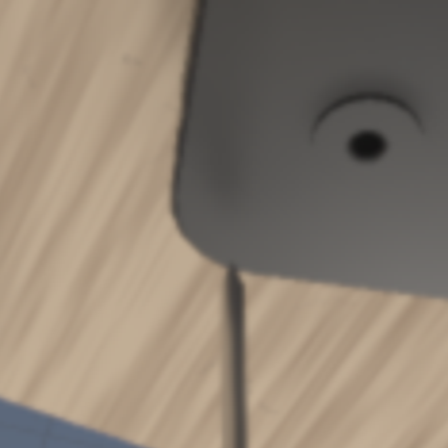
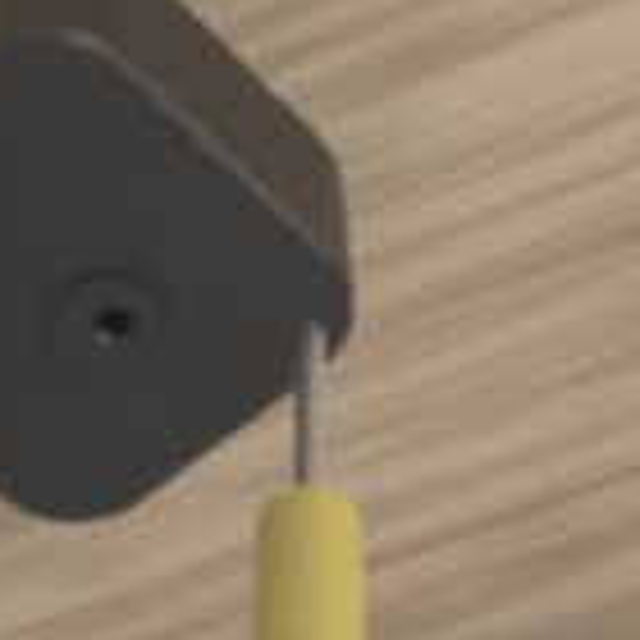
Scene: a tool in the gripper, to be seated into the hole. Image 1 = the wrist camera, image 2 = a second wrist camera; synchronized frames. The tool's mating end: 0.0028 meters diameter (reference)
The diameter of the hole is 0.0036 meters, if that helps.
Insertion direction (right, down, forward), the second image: [0.05, -0.57, 0.82]
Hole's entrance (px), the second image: (112, 324)
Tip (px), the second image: (311, 318)
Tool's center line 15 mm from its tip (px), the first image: (233, 355)
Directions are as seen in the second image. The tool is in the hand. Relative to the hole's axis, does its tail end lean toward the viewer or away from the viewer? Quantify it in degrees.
2 degrees toward
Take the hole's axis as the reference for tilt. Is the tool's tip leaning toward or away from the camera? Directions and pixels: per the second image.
It's leaning away from the camera.
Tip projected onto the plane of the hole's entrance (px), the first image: (232, 249)
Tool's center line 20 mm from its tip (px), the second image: (309, 434)
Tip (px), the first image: (231, 262)
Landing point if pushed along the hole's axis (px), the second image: (310, 305)
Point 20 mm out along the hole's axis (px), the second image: (102, 444)
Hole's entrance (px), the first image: (367, 146)
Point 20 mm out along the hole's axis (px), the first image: (370, 270)
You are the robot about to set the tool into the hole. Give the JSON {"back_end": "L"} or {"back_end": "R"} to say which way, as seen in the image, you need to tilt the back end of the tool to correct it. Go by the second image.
{"back_end": "R"}
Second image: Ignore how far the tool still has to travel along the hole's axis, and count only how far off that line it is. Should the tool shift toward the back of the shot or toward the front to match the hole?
Toward the back
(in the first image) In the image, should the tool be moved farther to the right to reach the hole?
Yes
